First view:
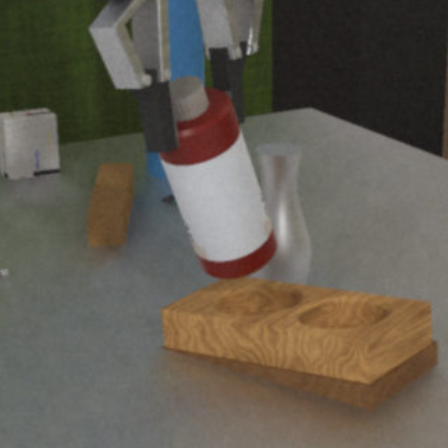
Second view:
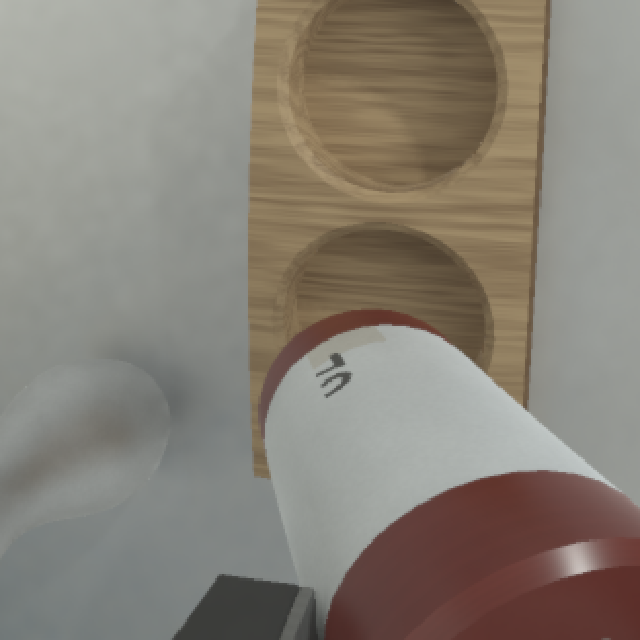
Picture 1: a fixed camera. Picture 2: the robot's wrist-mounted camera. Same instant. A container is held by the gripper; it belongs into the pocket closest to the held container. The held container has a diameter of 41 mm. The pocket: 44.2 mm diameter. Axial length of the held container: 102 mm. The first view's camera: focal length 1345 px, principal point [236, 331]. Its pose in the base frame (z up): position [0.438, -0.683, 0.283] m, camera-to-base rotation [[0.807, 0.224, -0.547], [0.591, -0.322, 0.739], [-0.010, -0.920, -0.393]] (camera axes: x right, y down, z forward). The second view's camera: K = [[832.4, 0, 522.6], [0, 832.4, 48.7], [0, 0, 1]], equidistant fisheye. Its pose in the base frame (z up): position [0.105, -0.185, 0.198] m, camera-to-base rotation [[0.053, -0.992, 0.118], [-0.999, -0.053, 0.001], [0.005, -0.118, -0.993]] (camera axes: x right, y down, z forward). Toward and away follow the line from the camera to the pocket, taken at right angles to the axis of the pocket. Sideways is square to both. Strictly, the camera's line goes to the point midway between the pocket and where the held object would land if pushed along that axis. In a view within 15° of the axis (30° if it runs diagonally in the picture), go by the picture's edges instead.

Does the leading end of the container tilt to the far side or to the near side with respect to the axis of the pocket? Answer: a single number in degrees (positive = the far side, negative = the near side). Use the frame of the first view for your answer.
20
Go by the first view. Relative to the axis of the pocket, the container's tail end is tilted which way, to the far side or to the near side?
Near side
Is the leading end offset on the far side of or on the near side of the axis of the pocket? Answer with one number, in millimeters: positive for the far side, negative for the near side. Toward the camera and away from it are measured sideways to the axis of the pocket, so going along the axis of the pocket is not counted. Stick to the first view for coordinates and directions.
4
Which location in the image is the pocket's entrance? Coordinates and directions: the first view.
[257, 299]
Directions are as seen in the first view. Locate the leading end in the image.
[239, 256]
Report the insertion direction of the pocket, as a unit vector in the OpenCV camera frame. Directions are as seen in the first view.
[0.09, 0.94, 0.34]
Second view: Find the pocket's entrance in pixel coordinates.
[381, 332]
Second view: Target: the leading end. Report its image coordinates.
[366, 408]
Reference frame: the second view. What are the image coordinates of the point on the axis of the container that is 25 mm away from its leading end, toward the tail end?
[399, 463]
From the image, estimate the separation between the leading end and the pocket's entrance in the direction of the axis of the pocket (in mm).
23
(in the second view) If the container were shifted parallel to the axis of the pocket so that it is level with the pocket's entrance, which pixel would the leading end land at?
[385, 366]
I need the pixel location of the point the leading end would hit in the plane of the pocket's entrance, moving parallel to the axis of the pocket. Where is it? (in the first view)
[243, 298]
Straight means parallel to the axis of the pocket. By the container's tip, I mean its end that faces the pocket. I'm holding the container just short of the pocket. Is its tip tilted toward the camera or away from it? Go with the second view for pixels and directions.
Away from the camera.
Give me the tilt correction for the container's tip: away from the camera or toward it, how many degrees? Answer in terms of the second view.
Toward the camera, 12°
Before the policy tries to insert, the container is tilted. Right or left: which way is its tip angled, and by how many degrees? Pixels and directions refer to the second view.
Left, 19 degrees
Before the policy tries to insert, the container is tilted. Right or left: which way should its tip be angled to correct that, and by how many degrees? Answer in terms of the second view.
Right, 19 degrees
